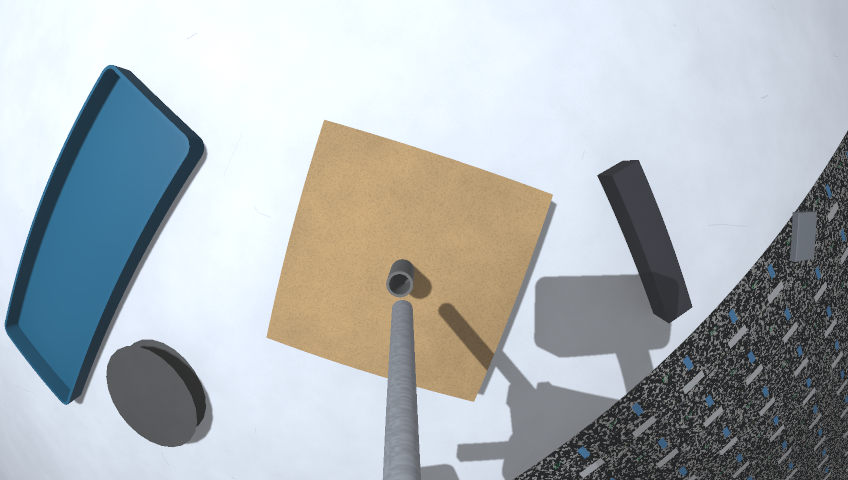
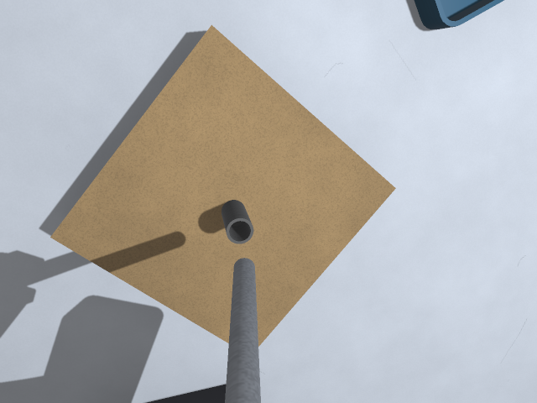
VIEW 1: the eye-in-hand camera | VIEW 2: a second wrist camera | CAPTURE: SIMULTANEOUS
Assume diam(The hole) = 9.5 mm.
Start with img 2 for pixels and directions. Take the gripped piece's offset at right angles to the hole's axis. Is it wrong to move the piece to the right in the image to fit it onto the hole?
No
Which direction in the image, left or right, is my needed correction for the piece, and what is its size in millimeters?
Right, 3 mm
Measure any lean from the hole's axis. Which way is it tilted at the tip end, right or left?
right
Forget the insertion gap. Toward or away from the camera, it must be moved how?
Toward the camera
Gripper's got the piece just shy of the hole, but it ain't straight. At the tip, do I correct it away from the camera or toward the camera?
Toward
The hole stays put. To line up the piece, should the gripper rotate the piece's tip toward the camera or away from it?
Rotate the tip 2.6° toward the camera.
